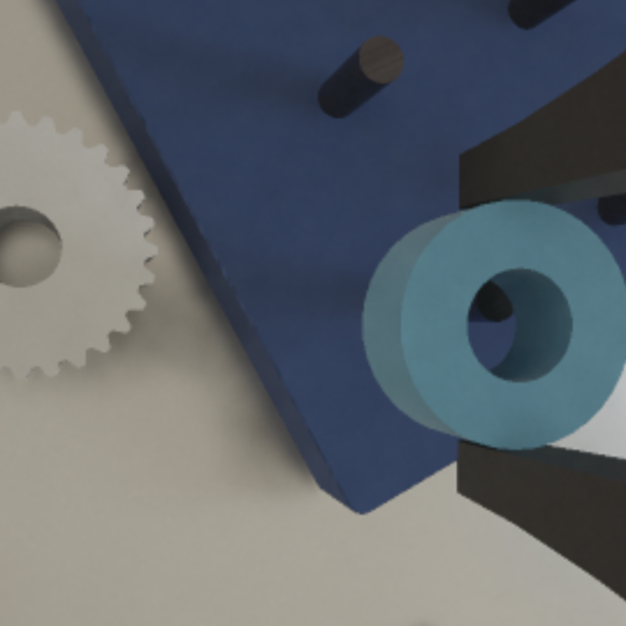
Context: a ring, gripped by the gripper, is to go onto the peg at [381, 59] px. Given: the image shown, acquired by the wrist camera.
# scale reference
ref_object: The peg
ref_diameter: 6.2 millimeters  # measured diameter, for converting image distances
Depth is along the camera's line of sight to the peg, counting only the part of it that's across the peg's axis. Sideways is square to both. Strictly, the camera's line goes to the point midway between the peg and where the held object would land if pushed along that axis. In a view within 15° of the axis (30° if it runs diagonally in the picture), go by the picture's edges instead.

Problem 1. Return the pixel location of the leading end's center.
(469, 325)
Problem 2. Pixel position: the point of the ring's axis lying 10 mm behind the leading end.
(496, 325)
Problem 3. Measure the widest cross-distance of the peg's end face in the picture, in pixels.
48
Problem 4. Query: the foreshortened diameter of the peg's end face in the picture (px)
44
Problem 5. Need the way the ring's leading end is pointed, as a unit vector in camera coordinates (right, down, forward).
[-0.34, -0.05, 0.94]
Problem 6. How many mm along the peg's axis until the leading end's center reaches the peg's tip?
4.9 mm
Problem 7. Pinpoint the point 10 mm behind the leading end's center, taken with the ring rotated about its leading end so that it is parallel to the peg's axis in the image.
(496, 325)
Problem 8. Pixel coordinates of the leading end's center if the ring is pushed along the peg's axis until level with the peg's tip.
(457, 325)
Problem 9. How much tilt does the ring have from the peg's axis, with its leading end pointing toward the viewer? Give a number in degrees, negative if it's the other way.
0
